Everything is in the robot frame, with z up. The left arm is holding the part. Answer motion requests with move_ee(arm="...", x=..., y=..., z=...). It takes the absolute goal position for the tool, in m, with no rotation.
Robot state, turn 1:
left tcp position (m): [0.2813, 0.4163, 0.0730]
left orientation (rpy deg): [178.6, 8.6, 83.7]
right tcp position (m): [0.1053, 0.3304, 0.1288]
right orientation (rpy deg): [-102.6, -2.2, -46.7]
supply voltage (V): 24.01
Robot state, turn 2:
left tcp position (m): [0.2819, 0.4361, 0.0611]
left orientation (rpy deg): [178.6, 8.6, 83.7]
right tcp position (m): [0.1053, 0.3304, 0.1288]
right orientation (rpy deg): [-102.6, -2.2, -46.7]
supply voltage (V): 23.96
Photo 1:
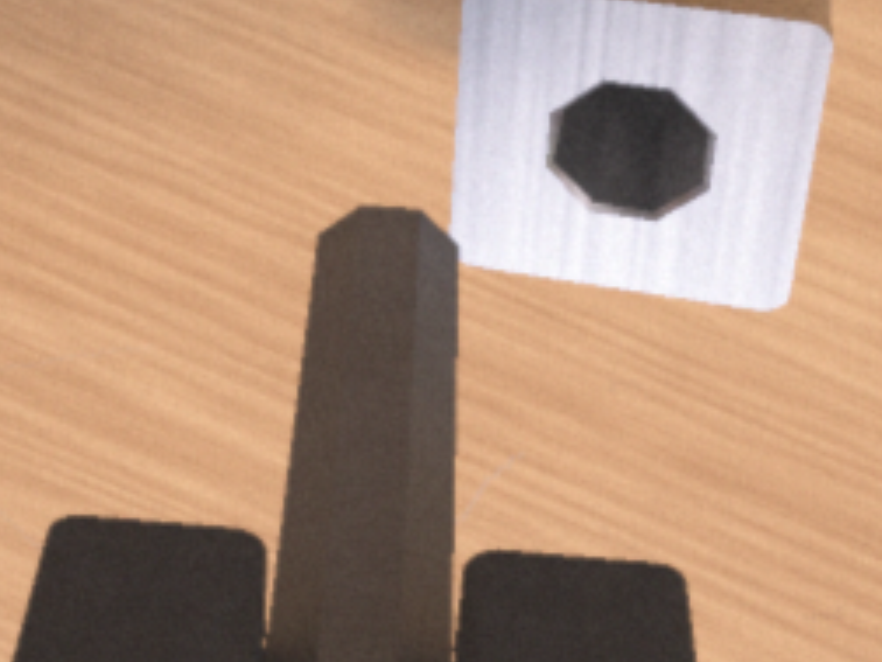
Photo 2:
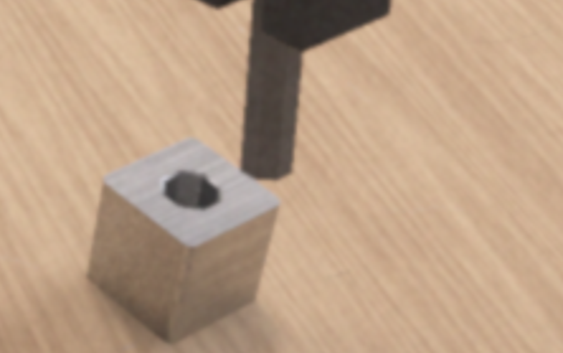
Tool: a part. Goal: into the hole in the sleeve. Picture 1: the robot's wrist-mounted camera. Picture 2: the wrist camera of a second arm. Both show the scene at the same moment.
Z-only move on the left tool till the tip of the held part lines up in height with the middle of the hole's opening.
move_ee(arm="left", x=0.2819, y=0.4361, z=0.0486)
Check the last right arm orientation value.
[-102.6, -2.2, -46.7]
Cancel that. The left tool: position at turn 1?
[0.2813, 0.4163, 0.0730]
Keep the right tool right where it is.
move_ee(arm="right", x=0.1053, y=0.3304, z=0.1288)
